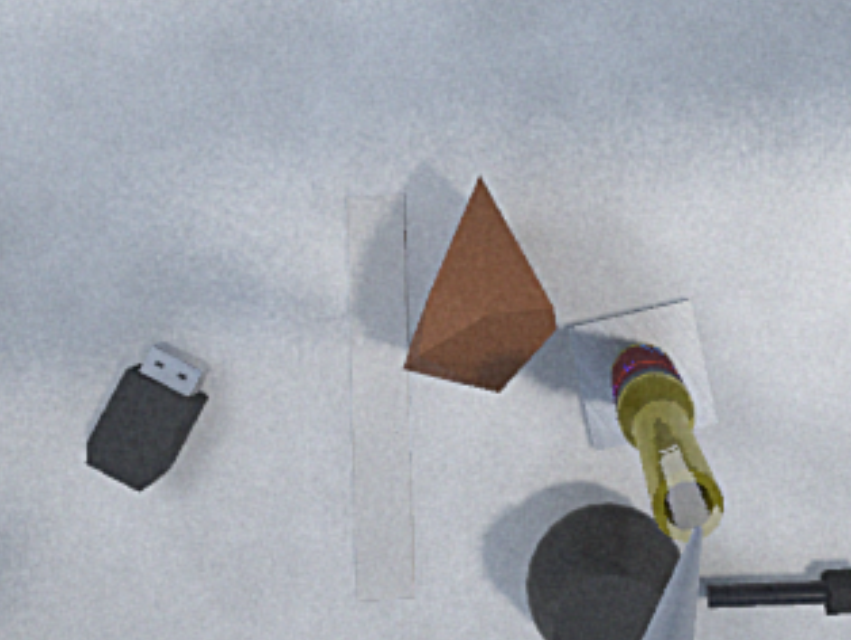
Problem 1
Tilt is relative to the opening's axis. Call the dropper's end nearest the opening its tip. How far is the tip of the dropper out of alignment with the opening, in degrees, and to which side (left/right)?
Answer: 12 degrees, right

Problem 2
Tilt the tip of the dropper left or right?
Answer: Left

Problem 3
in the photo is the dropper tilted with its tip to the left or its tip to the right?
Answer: right

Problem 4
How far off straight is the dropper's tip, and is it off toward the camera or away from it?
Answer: 4°, away from the camera

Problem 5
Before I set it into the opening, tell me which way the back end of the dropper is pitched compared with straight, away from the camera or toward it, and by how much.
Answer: Toward the camera by 4°
